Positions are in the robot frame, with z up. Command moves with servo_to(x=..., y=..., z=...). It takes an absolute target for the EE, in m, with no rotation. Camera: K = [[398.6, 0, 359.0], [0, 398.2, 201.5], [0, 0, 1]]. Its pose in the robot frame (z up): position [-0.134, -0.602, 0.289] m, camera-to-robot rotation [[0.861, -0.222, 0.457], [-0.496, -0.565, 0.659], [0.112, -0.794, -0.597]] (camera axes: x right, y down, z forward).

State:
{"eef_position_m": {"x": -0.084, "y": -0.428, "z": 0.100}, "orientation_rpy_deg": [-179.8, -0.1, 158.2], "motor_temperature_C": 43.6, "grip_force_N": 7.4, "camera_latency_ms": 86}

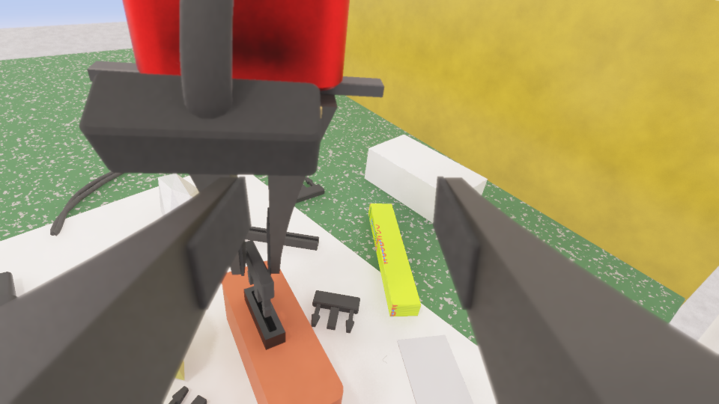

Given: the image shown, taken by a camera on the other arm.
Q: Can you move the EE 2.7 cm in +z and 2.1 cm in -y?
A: servo_to(x=-0.084, y=-0.449, z=0.127)
